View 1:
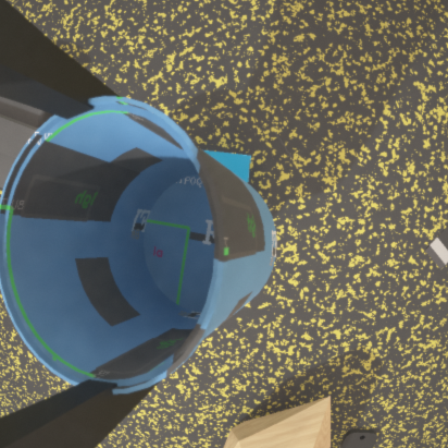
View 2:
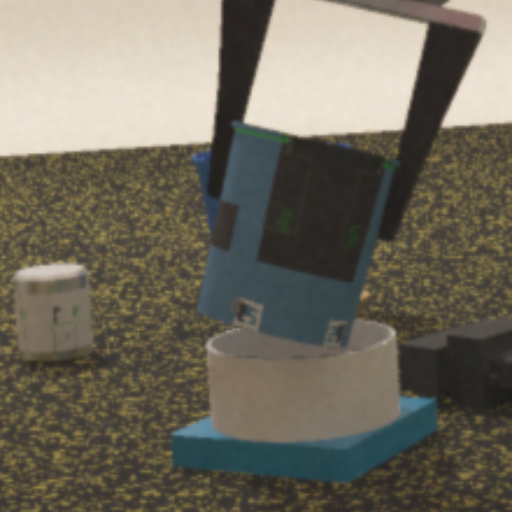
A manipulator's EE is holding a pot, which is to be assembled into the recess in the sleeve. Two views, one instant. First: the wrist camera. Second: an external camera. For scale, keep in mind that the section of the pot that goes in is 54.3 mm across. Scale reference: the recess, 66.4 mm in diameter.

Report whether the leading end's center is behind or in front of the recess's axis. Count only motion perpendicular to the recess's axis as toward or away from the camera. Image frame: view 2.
In front
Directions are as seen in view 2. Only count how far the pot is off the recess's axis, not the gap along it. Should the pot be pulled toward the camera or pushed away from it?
pushed
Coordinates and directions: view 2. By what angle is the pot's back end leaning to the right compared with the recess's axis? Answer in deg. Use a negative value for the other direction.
17.5
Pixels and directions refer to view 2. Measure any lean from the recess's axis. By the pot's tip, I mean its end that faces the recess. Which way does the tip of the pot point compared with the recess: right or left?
Left
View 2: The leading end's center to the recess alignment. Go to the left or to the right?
Right
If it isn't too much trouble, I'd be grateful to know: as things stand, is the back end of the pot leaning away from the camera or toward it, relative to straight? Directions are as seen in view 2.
Away
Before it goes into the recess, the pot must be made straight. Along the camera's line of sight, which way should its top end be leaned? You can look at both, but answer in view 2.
Toward the camera
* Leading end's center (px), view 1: (204, 243)
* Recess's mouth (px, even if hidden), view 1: (148, 235)
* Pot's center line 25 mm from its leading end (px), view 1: (174, 243)
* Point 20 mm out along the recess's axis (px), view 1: (130, 249)
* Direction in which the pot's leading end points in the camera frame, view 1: [0.35, 0.00, 0.94]
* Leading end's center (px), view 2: (272, 328)
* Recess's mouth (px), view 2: (301, 337)
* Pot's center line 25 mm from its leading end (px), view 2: (289, 259)
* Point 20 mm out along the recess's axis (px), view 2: (297, 283)
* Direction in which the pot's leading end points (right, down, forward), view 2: [-0.24, 0.97, -0.02]
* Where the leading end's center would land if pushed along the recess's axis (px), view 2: (273, 352)
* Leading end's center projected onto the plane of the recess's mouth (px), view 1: (208, 237)
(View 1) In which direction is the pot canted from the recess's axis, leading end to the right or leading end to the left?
Right
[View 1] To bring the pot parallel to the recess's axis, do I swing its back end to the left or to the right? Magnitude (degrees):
12.6° right
